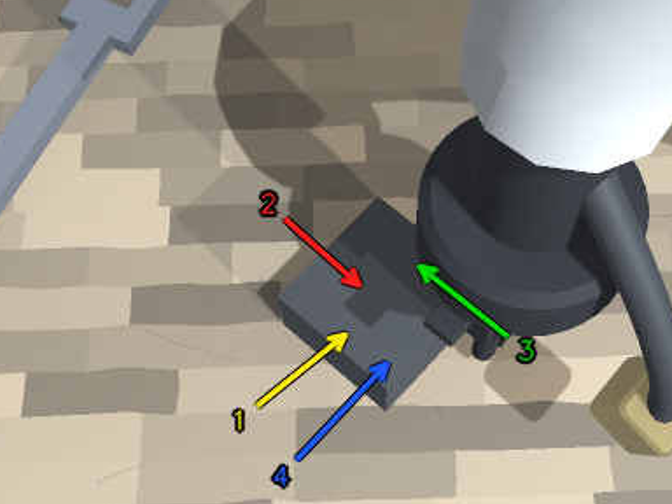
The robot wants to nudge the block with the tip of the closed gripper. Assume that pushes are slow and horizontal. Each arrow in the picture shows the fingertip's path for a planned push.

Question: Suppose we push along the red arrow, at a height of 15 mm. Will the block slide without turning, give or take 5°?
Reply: Yes
